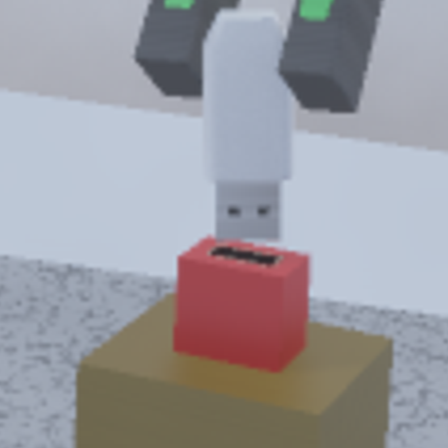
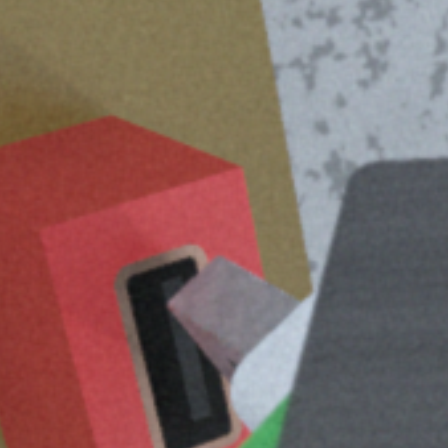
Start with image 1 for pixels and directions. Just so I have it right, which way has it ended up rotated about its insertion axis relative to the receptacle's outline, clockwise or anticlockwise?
Anticlockwise
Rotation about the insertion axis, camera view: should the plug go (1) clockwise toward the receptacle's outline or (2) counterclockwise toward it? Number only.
1
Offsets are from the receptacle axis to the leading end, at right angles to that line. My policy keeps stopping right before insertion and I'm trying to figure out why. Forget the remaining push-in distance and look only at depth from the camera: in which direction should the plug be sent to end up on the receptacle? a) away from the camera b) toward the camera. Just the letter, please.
a
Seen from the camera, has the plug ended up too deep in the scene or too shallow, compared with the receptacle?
Too shallow
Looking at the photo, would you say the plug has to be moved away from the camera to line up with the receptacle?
Yes
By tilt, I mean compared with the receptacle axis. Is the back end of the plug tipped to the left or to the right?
left
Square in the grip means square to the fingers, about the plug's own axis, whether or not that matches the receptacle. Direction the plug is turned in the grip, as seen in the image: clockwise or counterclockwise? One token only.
counterclockwise
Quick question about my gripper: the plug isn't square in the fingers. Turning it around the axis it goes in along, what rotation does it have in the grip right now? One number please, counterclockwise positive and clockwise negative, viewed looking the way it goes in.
26°
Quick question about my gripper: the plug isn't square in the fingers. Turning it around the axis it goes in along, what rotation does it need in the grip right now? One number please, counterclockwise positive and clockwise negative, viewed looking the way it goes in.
-26°
